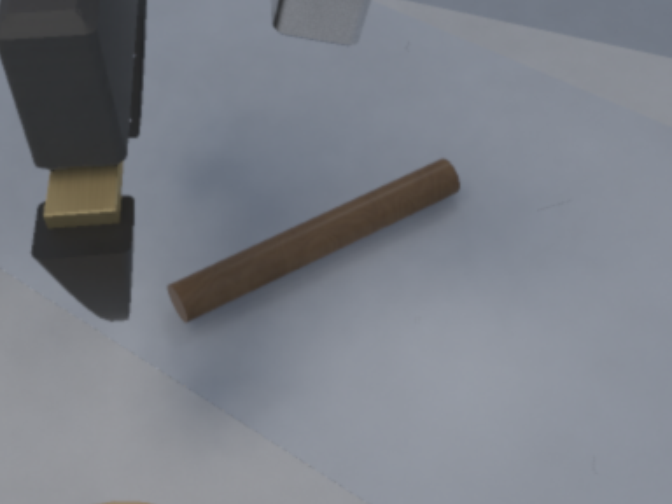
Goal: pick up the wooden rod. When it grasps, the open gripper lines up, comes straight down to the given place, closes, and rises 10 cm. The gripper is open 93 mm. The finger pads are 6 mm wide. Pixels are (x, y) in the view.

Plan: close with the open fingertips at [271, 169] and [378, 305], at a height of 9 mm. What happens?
It's held firmly, and lifts cleanly.
